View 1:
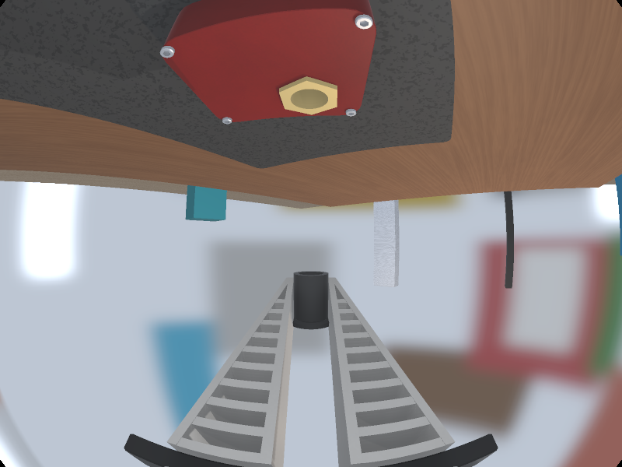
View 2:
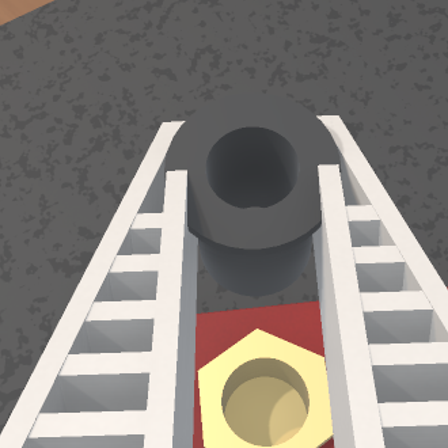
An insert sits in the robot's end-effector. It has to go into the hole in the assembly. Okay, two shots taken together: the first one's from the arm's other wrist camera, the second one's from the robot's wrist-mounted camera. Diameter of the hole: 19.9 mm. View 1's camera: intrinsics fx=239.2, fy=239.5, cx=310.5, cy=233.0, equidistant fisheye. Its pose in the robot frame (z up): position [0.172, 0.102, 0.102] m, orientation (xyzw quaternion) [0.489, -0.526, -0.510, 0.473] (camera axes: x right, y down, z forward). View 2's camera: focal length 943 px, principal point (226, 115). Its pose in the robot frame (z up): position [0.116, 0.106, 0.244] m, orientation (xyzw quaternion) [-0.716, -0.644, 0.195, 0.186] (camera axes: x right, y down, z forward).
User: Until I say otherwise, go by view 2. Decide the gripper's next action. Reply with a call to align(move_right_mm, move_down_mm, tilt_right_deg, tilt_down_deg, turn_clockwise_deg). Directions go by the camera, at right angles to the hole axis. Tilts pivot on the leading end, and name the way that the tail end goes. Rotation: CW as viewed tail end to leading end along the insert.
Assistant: align(1.0, -0.1, 0, 0, 0)

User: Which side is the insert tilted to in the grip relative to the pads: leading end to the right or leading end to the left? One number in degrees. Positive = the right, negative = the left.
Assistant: 0
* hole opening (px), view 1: (309, 99)
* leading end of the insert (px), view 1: (310, 273)
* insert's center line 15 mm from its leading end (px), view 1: (310, 304)
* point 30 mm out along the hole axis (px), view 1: (309, 150)
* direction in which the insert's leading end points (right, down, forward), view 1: [0.00, -1.00, 0.03]
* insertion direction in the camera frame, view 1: [0.00, -1.00, 0.03]
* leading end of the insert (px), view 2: (255, 243)
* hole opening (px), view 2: (265, 400)
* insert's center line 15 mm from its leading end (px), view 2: (253, 197)
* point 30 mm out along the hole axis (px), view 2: (264, 362)
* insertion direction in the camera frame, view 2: [0.04, 0.52, 0.85]
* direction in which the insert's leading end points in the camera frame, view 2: [0.04, 0.52, 0.85]
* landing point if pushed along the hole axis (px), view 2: (260, 401)
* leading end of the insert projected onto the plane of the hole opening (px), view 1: (311, 99)

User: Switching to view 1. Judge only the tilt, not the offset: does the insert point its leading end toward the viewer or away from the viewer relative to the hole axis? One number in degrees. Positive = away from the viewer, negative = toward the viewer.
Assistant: 0
